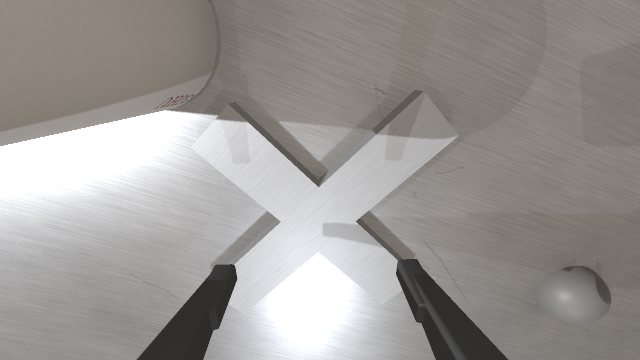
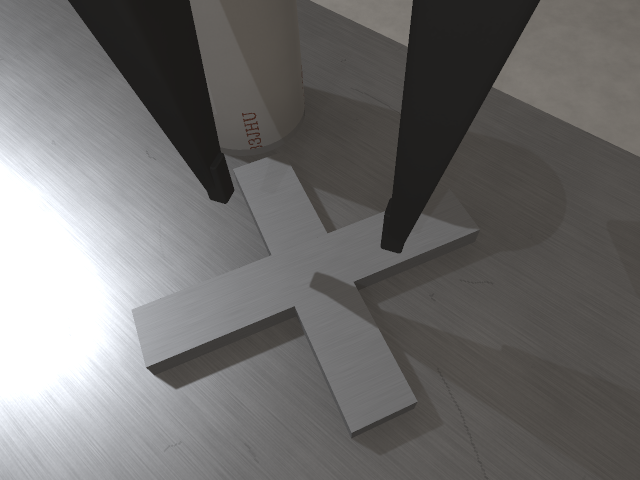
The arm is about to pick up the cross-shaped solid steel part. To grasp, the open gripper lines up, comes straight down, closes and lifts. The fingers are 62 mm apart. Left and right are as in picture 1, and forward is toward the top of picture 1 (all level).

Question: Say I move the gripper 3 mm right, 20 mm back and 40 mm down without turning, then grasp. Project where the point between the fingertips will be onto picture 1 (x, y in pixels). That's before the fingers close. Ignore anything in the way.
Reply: (321, 247)

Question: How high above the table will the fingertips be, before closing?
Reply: 8 mm

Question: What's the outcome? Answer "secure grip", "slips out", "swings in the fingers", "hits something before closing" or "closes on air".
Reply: hits something before closing
